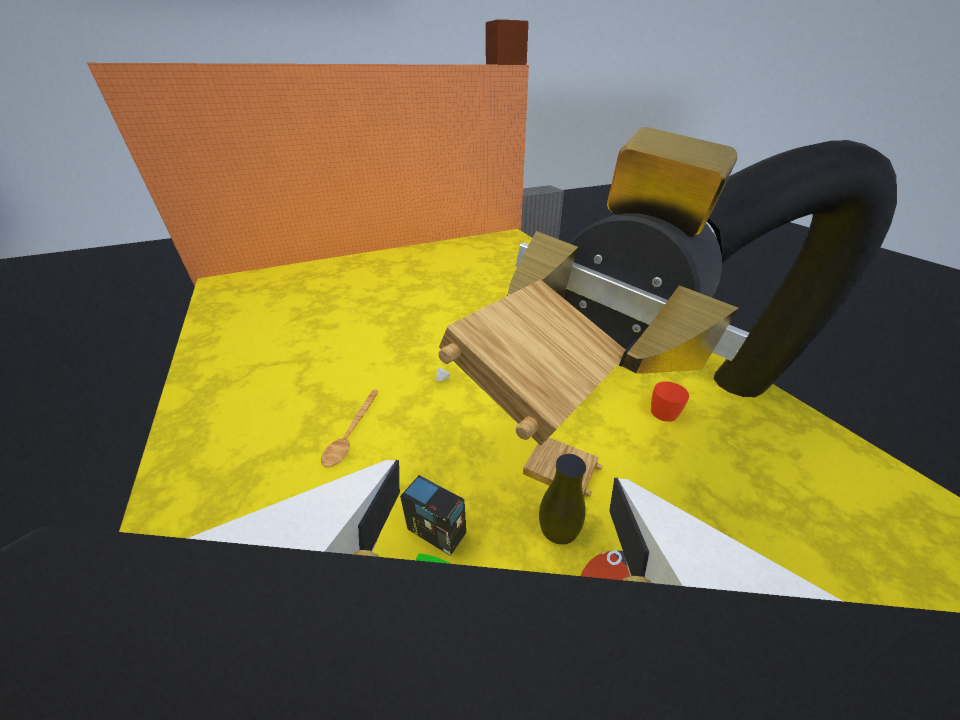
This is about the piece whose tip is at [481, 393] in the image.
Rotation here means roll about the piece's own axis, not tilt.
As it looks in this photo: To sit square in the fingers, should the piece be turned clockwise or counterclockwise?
Counterclockwise

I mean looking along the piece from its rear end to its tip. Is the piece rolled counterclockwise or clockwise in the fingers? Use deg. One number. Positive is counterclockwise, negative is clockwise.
16

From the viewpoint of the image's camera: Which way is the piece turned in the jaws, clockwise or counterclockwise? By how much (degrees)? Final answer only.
Clockwise, 16°
